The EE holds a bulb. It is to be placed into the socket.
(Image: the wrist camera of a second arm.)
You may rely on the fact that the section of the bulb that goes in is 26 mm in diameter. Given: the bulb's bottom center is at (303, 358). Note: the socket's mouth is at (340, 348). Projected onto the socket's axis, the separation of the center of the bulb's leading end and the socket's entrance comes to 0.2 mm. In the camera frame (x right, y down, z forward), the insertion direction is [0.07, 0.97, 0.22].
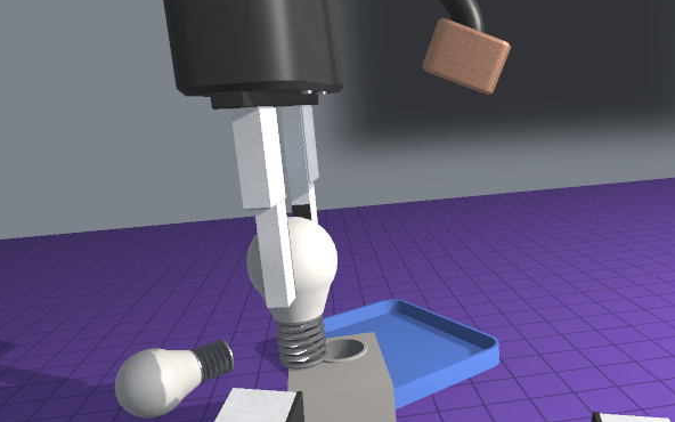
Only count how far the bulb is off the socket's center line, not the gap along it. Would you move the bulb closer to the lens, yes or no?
No
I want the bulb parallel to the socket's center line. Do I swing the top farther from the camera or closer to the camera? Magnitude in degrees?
0°
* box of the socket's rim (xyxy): [316, 339, 364, 359]
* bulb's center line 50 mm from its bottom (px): (293, 270)
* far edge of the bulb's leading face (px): (303, 350)
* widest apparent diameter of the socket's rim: 48 px
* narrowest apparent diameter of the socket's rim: 19 px
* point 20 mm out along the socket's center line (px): (336, 315)
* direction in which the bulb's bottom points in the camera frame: [0.07, 0.97, 0.22]
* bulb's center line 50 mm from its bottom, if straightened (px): (293, 270)
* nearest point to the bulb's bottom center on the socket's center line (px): (340, 348)
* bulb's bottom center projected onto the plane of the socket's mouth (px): (303, 359)
